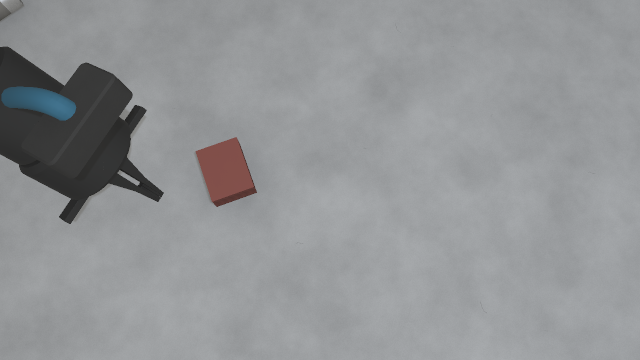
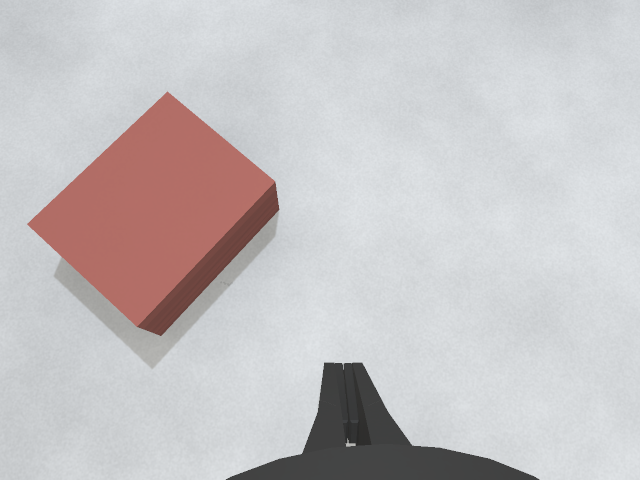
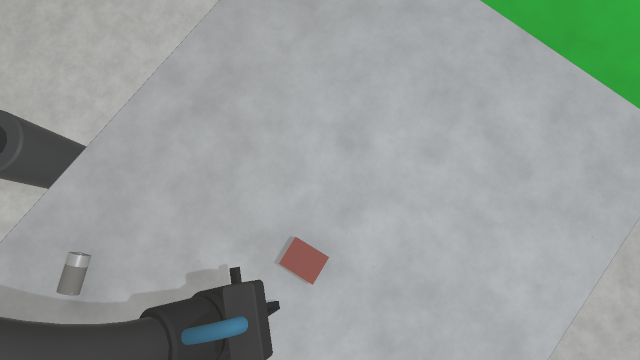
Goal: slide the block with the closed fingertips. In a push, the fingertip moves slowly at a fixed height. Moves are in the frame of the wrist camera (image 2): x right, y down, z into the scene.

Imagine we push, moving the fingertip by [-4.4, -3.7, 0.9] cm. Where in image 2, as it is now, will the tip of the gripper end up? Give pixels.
[183, 231]

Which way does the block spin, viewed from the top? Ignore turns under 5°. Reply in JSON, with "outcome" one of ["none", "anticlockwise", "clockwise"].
{"outcome": "none"}

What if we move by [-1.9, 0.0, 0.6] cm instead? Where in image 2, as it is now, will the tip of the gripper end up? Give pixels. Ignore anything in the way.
[271, 367]

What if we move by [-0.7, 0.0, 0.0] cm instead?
[315, 372]

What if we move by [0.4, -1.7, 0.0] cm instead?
[359, 308]
